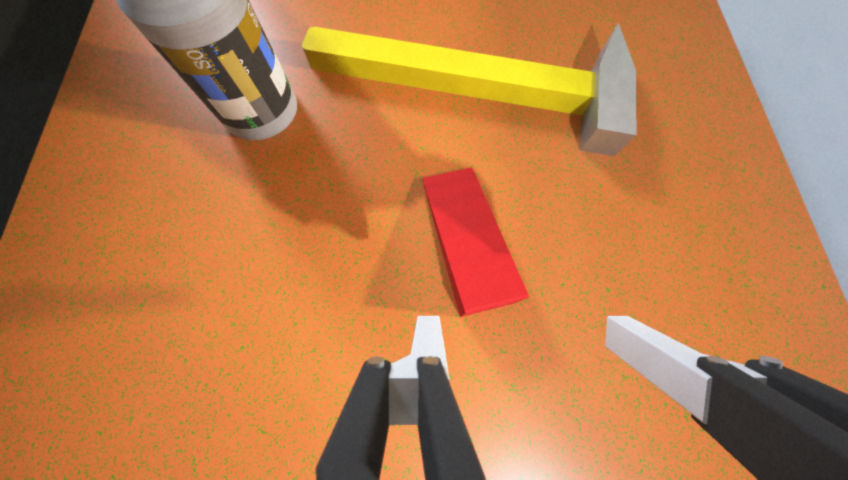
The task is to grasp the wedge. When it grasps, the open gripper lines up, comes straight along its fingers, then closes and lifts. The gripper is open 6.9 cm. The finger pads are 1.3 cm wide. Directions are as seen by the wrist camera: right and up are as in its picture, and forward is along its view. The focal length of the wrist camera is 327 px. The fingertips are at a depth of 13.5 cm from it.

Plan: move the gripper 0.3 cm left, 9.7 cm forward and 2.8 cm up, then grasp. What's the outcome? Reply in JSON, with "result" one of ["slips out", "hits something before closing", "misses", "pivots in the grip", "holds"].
{"result": "holds"}

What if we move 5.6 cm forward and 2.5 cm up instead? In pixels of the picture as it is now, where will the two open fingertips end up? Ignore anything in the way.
(434, 262) and (552, 262)

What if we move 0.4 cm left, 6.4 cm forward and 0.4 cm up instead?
(426, 296) and (540, 296)
